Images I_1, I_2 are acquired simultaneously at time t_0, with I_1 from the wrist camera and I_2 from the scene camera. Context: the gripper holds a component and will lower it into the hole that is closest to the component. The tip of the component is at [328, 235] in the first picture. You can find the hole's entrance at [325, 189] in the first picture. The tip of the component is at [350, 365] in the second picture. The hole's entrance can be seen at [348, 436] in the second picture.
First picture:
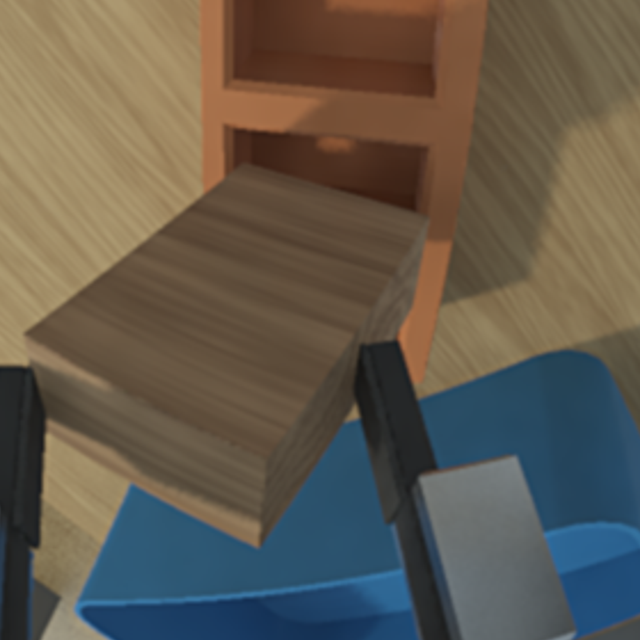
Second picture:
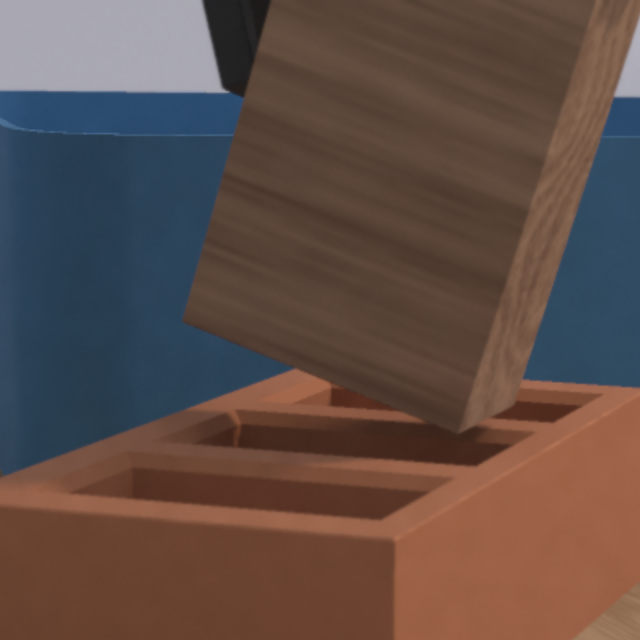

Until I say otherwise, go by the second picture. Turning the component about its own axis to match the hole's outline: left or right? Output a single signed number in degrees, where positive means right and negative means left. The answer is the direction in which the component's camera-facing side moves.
1
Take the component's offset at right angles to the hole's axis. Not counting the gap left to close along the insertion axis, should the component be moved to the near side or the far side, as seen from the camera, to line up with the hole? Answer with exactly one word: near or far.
near
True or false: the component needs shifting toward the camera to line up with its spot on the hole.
True
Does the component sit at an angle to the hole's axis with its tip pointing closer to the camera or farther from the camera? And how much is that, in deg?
7 deg farther
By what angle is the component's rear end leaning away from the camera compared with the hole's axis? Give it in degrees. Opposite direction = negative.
-7
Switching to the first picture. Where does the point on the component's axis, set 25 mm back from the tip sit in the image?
[280, 291]
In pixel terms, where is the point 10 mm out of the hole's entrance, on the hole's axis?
[320, 210]
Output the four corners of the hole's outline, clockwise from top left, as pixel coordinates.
[231, 130], [429, 150], [415, 244], [231, 222]
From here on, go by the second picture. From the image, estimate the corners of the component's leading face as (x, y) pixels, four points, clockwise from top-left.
[181, 322], [252, 301], [513, 406], [457, 435]
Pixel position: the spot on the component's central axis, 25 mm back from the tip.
[395, 218]
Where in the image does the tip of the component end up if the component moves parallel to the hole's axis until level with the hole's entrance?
[350, 428]
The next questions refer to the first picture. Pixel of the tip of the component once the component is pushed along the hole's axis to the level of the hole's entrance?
[332, 213]
